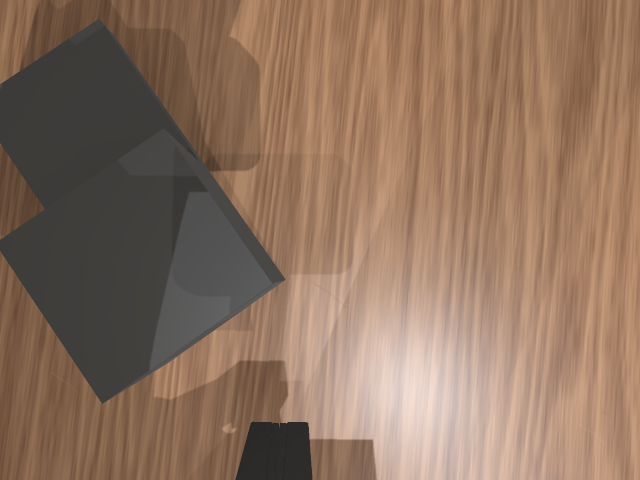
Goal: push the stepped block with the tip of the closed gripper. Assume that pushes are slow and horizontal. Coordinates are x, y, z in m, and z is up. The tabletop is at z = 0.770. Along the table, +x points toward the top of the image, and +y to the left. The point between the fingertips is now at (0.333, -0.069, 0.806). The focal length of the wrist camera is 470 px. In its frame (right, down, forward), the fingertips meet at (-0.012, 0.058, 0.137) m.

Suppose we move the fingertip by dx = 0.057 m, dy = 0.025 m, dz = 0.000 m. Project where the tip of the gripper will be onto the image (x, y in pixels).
(197, 242)

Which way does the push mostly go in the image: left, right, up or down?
up

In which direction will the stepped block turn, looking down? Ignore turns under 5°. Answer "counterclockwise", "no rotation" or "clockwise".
counterclockwise
